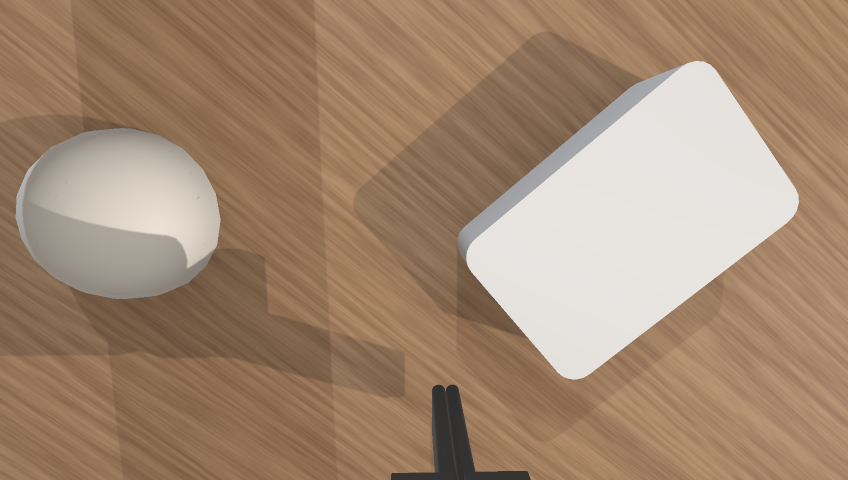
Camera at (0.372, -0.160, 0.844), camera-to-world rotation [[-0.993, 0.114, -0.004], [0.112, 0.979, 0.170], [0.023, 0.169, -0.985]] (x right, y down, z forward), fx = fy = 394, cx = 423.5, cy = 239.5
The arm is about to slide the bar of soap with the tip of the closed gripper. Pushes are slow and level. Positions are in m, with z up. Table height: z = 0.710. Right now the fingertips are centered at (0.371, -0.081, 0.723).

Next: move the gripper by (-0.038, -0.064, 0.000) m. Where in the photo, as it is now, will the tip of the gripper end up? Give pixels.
(544, 207)

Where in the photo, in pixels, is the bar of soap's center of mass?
(610, 225)

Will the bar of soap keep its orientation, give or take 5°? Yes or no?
No
